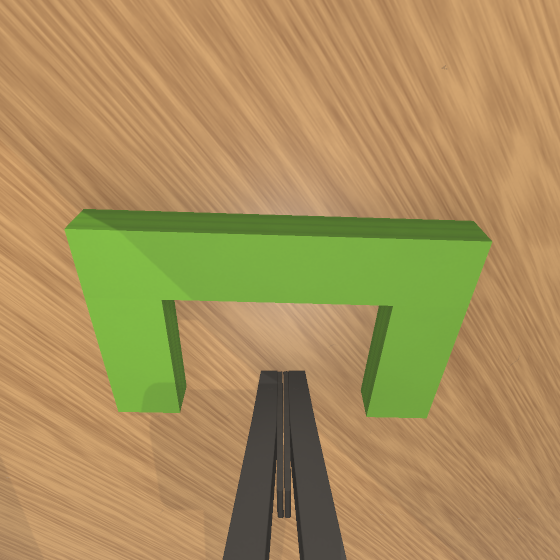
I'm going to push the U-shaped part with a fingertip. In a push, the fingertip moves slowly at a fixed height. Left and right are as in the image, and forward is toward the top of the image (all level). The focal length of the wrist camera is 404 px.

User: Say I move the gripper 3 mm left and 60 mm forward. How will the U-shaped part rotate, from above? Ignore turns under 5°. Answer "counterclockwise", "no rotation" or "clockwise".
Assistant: no rotation
